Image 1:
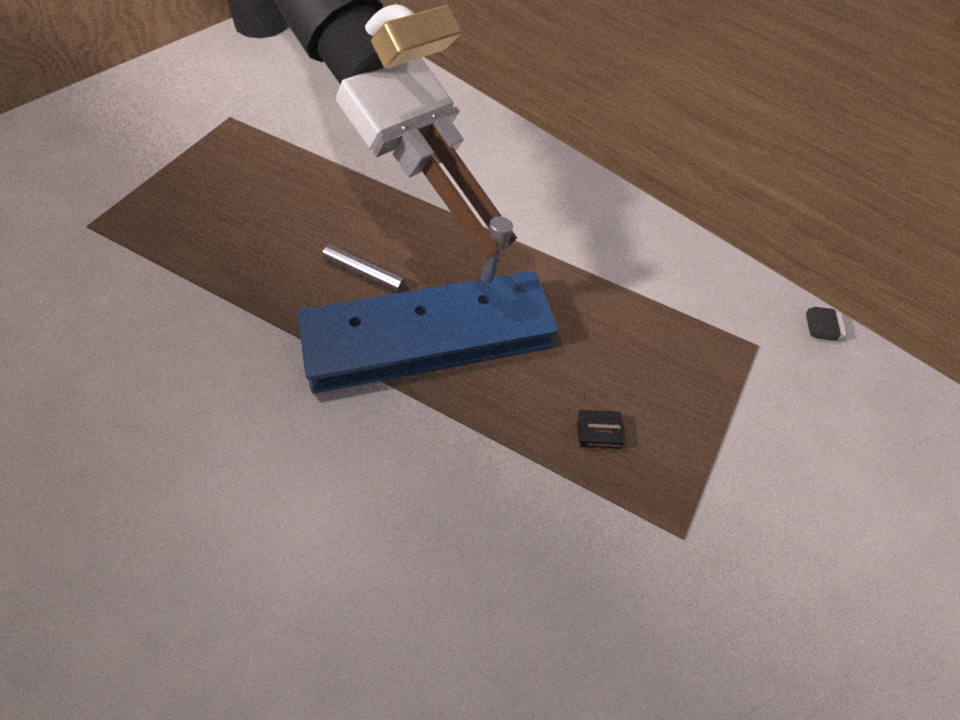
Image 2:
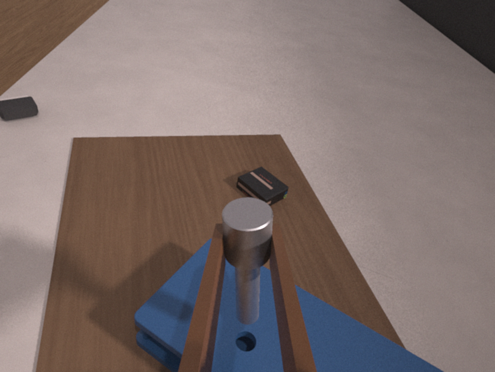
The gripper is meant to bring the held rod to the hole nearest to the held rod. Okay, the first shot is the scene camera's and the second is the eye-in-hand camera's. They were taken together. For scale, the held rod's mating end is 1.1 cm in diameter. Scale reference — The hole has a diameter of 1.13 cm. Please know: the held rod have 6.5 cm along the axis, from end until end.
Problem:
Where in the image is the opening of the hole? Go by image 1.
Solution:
(483, 299)

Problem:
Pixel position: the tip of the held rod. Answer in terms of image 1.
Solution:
(487, 279)

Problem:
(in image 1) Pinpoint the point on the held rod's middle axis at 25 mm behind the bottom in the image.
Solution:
(492, 259)

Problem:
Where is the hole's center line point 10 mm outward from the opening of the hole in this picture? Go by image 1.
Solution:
(484, 292)

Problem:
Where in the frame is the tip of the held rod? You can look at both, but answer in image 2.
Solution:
(247, 314)

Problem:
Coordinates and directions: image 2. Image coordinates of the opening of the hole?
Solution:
(245, 341)

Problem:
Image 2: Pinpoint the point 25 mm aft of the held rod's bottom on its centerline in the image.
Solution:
(247, 280)

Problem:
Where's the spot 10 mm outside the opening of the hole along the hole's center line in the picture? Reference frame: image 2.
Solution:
(248, 331)

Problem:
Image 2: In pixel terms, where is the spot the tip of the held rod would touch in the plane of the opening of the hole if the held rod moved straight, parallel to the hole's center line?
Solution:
(240, 341)

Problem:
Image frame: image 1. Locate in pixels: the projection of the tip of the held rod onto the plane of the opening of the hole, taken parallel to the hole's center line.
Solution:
(485, 297)

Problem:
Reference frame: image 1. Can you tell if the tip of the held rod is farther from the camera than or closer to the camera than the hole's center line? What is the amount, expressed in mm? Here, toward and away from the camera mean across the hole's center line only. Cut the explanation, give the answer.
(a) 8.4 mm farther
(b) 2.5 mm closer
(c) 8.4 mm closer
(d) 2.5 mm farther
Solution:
d

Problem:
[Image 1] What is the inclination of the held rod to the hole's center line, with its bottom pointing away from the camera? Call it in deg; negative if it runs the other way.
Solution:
-4

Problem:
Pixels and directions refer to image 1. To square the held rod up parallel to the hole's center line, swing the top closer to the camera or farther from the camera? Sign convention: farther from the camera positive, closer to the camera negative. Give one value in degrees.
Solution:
-4

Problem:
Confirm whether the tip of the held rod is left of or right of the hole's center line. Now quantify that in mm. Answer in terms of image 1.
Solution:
1.7 mm right
